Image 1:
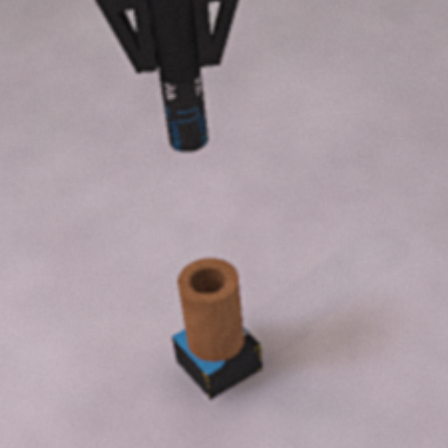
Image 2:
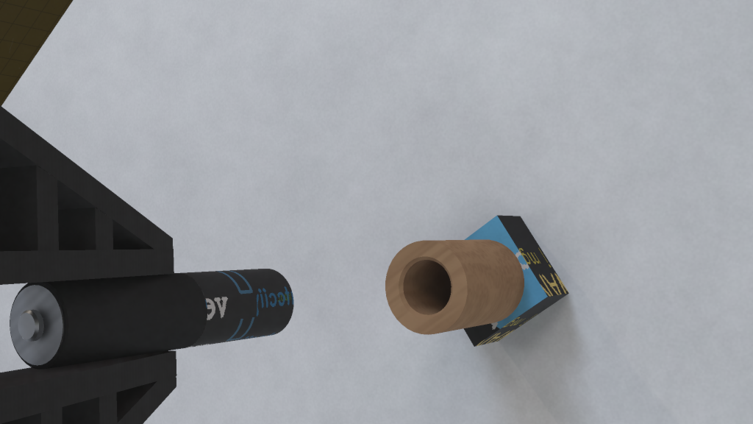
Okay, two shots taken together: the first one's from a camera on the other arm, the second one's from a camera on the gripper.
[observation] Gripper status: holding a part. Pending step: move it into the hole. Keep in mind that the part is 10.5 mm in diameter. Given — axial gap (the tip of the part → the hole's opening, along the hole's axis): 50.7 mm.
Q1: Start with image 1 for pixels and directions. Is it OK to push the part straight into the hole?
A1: Yes. It's lined up and straight, so slide it straight in.
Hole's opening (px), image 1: (208, 279)
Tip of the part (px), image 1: (189, 141)
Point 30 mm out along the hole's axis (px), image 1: (198, 202)
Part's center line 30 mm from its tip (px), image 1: (175, 34)
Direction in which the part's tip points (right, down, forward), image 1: [0.07, 0.58, 0.81]
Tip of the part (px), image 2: (268, 301)
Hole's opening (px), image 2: (425, 287)
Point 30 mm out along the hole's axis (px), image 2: (342, 295)
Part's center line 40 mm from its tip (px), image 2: (63, 322)
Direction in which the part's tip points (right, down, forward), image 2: [0.53, 0.02, 0.85]
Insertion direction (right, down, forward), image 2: [0.53, 0.02, 0.85]
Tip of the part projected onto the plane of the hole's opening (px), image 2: (425, 286)
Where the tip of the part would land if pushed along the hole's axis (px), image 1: (207, 279)
